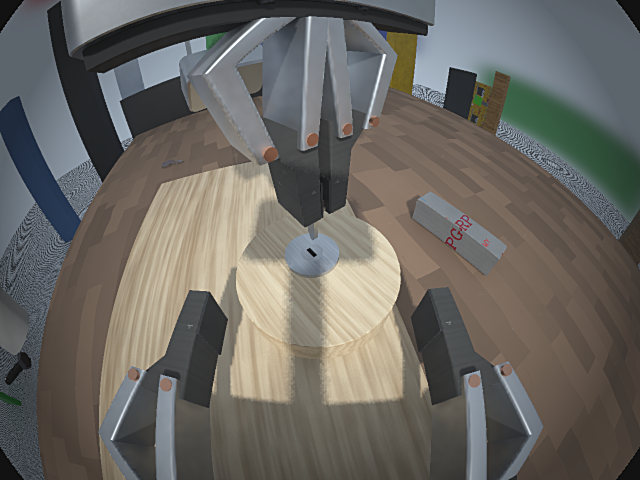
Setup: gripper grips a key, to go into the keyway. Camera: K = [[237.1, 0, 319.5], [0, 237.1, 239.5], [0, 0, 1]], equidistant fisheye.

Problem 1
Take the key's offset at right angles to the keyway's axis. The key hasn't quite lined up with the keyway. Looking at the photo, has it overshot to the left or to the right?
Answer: It has overshot to the right.

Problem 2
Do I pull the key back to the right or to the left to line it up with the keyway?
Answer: left

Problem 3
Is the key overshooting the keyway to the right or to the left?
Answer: right

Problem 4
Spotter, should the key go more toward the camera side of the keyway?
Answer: Yes

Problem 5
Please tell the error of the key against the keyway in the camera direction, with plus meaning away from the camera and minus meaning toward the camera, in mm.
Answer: +4.2 mm
